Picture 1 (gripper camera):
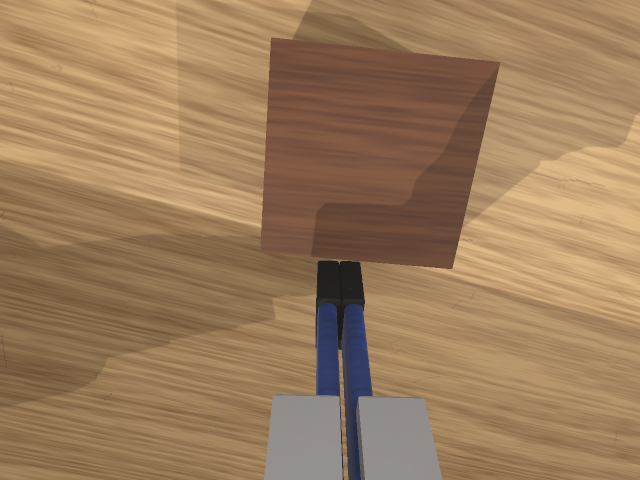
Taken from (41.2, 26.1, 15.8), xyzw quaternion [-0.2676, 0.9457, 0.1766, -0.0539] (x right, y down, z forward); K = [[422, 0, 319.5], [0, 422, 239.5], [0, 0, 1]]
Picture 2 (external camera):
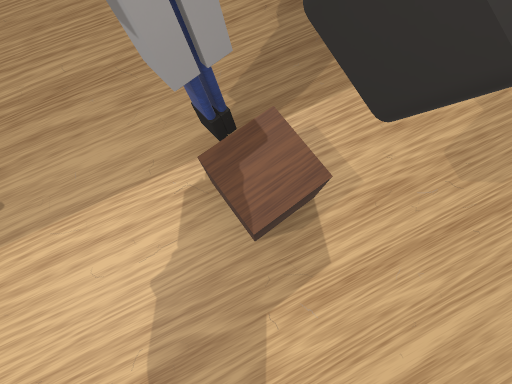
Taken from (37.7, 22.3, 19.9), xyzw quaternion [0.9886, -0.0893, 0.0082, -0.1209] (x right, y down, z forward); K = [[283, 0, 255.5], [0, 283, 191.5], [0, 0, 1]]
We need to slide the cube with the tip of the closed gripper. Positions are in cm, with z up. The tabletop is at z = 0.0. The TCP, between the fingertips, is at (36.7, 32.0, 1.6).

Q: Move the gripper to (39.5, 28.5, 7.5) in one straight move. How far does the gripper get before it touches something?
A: About 2.5 cm
